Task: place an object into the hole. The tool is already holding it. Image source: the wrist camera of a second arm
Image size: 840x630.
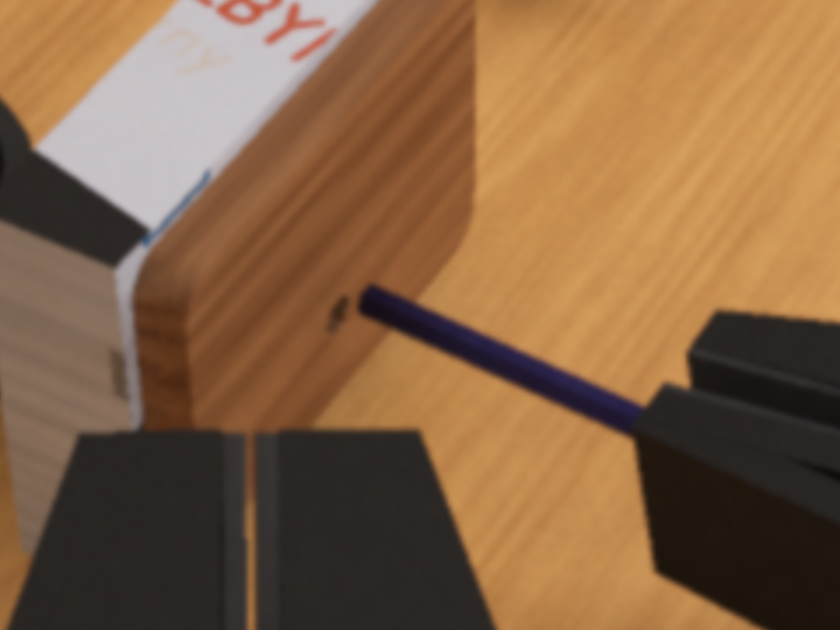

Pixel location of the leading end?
(365, 299)
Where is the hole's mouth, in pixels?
(338, 316)
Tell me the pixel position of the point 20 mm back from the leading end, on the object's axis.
(579, 396)
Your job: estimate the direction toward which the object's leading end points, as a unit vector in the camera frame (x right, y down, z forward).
[-0.83, -0.39, 0.40]
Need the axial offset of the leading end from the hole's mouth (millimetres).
1.6 mm
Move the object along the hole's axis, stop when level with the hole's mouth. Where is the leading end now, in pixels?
(348, 292)
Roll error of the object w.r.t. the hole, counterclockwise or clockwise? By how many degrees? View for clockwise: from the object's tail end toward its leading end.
Unclear from this view: probably between 12° clockwise and 32° counterclockwise. I'd look again from closer, or from another side.
